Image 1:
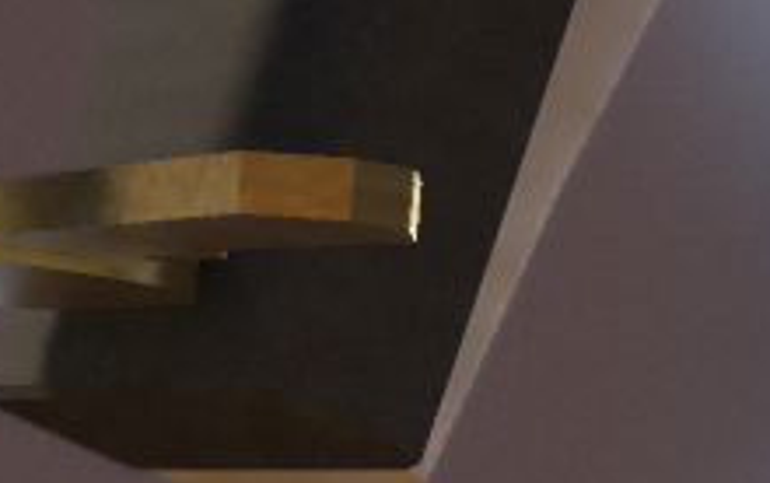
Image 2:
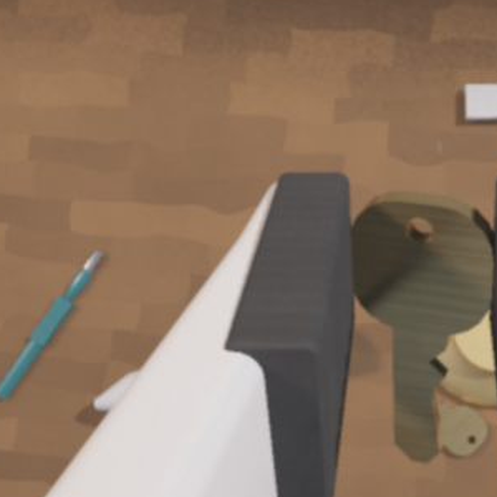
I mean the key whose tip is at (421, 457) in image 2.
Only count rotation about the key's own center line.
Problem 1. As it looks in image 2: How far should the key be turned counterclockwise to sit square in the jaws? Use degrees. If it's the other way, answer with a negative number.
+15
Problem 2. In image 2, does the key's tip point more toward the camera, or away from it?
Away
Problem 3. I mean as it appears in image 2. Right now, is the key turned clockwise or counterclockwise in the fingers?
Clockwise
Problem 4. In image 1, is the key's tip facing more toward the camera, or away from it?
Toward
